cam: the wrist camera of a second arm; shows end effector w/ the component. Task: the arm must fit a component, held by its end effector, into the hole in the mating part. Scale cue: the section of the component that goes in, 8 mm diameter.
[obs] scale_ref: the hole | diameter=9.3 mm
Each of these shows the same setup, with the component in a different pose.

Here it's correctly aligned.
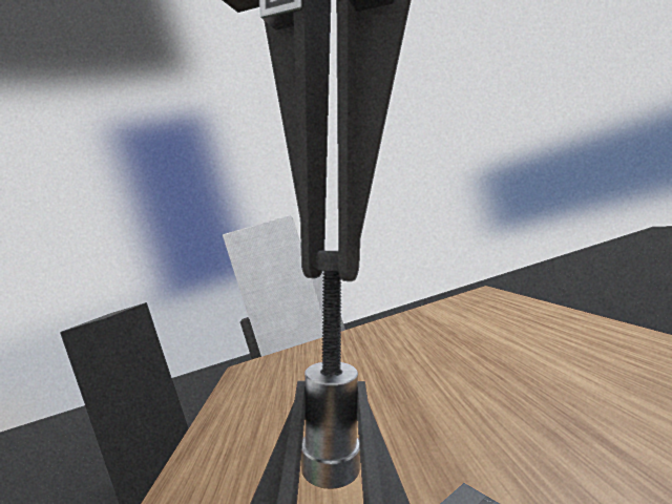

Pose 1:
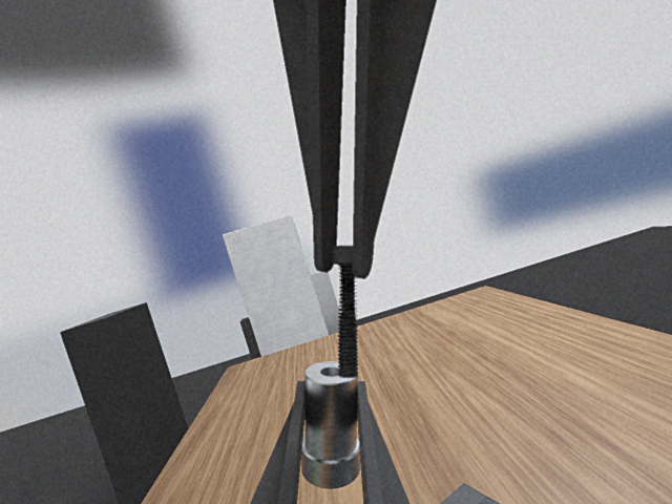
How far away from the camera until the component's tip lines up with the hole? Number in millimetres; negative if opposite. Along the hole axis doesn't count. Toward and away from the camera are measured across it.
11.0

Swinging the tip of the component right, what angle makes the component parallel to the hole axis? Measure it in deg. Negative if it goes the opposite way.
-1

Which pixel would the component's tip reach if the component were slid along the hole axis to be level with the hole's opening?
(347, 384)

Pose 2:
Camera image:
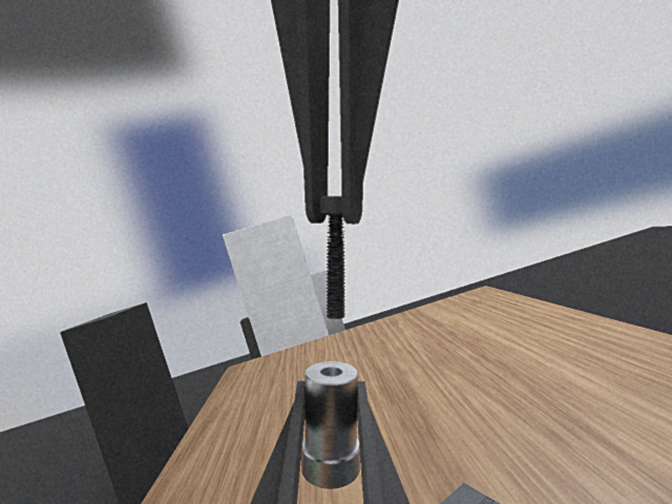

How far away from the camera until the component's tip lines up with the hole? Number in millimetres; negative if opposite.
-3.6

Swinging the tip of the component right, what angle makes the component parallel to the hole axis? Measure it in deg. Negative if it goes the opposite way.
-1

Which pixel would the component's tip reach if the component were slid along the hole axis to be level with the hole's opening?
(335, 368)

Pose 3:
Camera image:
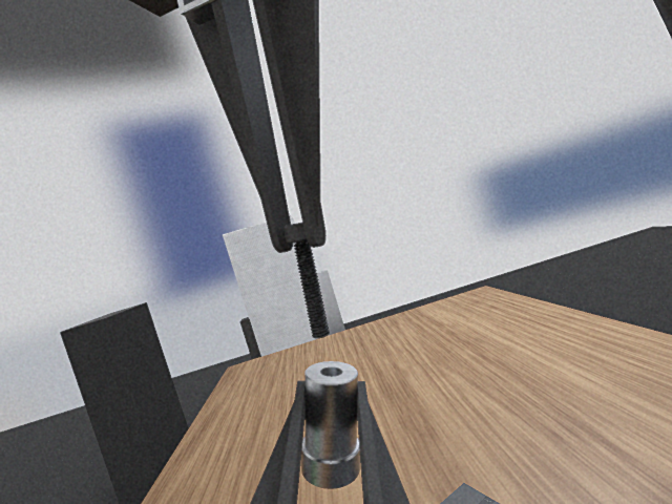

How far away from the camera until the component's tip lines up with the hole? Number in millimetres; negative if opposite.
-9.7

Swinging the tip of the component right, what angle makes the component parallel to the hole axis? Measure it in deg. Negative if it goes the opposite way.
-12

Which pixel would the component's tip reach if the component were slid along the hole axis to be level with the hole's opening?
(320, 362)

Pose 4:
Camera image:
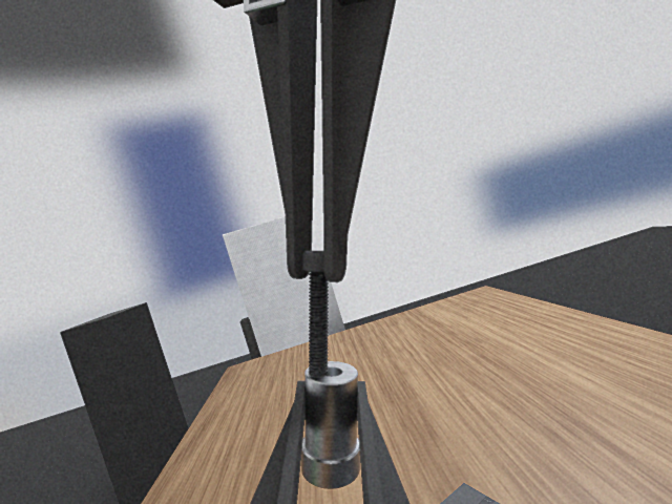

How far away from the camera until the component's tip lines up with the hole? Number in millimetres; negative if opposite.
2.8

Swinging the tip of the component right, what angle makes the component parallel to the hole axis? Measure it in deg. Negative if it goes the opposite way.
0

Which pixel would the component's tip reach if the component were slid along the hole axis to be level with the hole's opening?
(318, 374)

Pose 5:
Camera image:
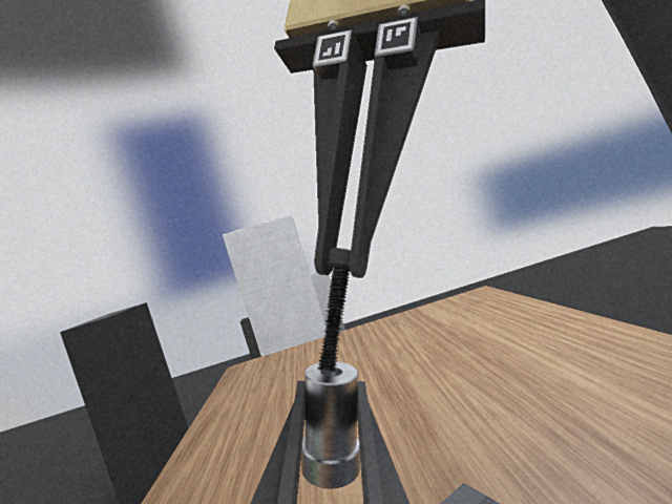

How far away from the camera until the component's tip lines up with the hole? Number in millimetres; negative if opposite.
4.0

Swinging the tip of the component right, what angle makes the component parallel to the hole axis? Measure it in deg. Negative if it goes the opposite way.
8

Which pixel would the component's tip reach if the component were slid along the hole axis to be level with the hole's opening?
(326, 375)

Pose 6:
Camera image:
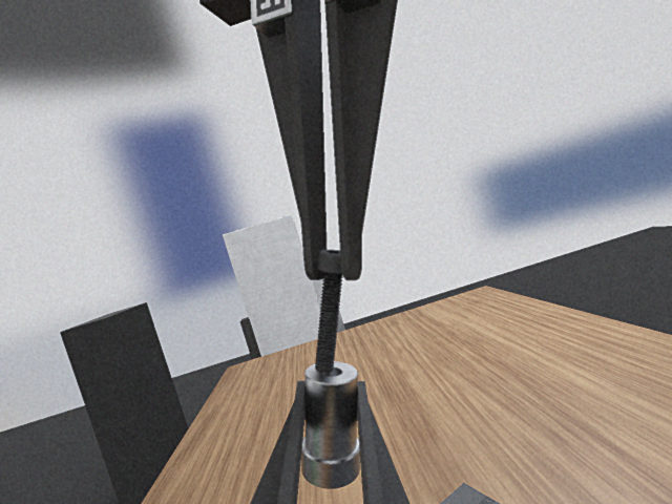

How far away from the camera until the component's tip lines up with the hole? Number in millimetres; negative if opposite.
-1.3

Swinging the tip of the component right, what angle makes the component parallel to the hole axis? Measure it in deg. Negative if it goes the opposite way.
5

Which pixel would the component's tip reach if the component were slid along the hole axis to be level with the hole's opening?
(324, 370)

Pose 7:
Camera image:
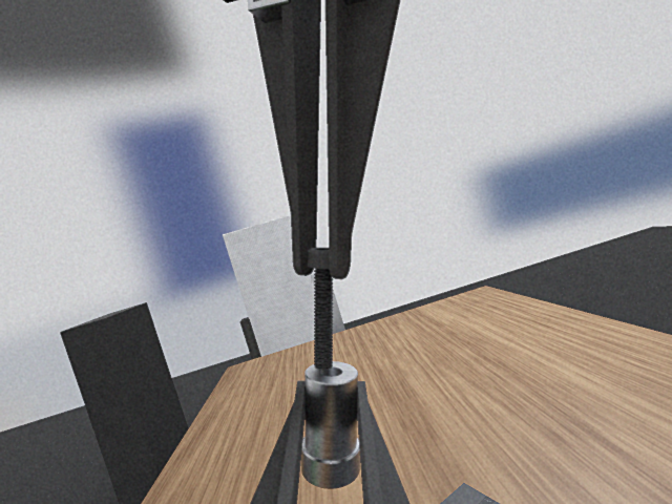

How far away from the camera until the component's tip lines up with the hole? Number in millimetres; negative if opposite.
-2.6

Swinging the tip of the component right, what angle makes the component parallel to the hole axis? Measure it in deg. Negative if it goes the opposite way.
0

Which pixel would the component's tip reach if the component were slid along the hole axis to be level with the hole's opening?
(323, 368)
